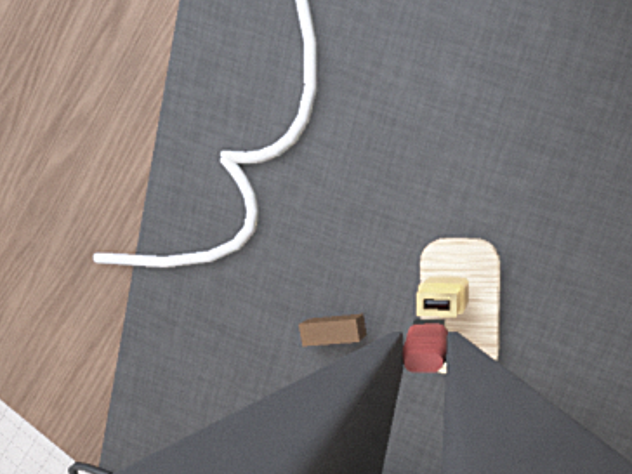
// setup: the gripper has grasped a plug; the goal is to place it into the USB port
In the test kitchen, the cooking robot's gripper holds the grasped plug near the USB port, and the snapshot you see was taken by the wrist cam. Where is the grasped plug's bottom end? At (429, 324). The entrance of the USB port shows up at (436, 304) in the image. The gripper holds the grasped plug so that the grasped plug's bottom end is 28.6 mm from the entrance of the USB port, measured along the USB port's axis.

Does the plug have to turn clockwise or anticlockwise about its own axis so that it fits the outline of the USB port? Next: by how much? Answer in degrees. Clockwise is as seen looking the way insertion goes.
Anticlockwise, 0.1°

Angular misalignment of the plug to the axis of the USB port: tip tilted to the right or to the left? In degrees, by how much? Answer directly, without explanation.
Left, 8.5°

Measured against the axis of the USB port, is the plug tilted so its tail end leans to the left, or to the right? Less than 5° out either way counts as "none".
Right

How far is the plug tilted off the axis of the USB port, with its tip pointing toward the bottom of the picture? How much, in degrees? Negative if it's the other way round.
-1.4

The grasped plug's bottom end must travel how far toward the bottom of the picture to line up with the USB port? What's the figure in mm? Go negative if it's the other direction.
-1.0

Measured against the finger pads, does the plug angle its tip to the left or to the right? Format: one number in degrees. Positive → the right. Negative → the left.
0.0

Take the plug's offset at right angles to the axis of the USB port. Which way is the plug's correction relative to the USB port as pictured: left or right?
Left

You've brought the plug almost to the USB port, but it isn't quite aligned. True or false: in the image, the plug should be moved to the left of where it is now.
True

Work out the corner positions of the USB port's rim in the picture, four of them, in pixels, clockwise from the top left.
(422, 298), (450, 299), (450, 310), (422, 309)

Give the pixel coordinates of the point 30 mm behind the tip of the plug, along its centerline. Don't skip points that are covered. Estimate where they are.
(425, 351)

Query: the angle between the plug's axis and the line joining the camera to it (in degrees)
17.2°

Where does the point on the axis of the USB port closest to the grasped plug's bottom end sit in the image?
(423, 321)
